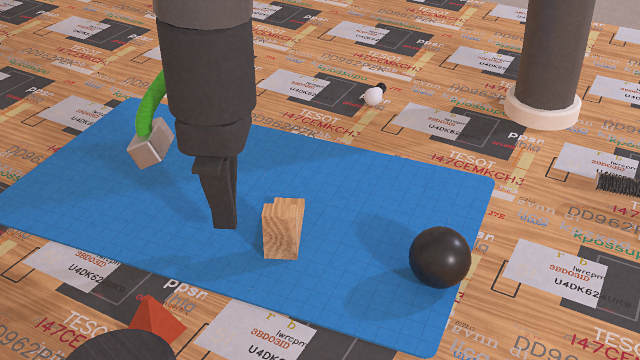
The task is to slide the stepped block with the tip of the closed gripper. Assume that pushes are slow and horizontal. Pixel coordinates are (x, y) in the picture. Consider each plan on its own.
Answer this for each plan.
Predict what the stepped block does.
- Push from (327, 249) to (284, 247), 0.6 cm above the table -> It slides, and turns clockwise by about 25° (seen from above).
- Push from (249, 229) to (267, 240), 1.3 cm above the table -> It slides, and turns counterclockwise by about 20° (seen from above).
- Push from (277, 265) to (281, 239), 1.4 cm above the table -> It slides along with almost no turn.
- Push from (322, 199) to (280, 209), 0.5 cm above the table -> It slides, and turns counterclockwise by about 35° (seen from above).
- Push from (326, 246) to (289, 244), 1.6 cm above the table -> It slides, and turns clockwise by about 20° (seen from above).
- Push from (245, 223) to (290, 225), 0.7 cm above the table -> It slides, and turns clockwise by about 45° (seen from above).
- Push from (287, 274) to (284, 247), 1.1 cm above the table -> It slides along with almost no turn.
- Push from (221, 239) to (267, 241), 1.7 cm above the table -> It slides, and turns counterclockwise by about 15° (seen from above).
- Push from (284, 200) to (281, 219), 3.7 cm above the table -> It slides along with almost no turn.
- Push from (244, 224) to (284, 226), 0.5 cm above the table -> It slides, and turns clockwise by about 35° (seen from above).
